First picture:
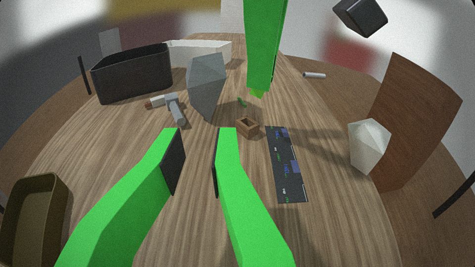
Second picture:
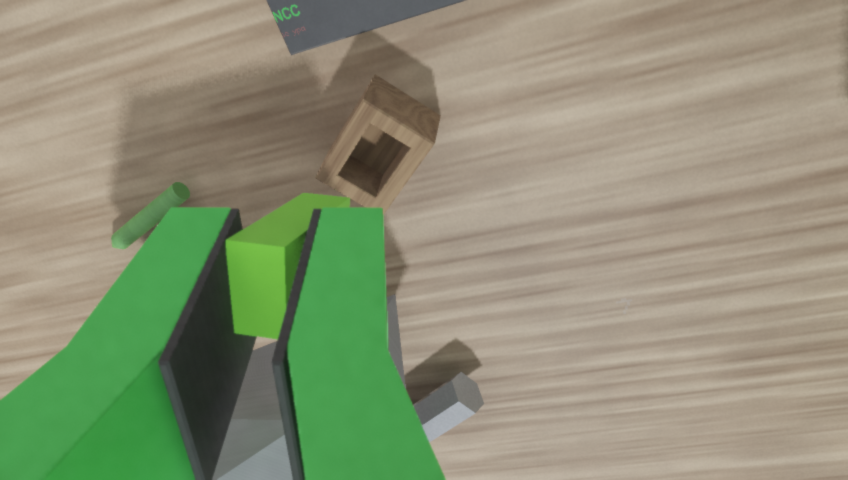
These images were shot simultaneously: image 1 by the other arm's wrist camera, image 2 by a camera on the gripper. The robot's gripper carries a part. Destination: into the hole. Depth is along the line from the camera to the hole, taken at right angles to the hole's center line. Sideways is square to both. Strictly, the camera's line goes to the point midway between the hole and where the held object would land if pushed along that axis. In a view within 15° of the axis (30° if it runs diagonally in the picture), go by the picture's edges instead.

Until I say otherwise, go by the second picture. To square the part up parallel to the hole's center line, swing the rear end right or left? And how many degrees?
right, 12.1 degrees
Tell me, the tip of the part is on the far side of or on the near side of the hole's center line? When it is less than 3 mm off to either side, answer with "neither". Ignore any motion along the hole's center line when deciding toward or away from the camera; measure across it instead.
near side
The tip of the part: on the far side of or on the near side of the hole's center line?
near side
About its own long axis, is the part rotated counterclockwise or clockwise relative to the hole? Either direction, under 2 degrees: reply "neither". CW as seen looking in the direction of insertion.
counterclockwise
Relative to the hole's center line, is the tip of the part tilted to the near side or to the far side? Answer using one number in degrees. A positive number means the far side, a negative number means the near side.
12.8
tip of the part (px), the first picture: (255, 95)
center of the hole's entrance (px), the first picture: (247, 122)
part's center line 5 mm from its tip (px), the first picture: (257, 91)
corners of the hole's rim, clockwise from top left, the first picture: (240, 120), (246, 117), (255, 123), (249, 126)
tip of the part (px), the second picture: (326, 233)
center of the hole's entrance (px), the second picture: (372, 162)
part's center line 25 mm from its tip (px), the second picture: (264, 284)
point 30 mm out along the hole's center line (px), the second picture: (346, 234)
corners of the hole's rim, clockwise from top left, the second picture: (370, 123), (410, 148), (375, 197), (337, 175)
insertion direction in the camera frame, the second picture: [0.11, -0.57, 0.82]
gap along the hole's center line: 37 mm
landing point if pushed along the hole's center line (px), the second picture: (364, 141)
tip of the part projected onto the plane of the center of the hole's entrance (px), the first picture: (252, 122)
